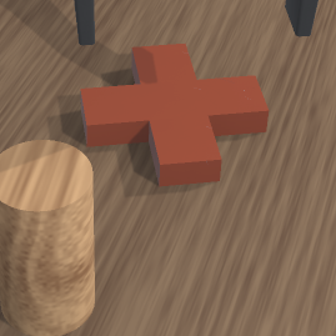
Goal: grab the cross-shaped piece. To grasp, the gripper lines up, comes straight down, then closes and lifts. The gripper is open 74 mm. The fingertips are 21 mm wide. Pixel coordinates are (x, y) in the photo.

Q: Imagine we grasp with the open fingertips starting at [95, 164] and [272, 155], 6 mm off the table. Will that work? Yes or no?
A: Yes
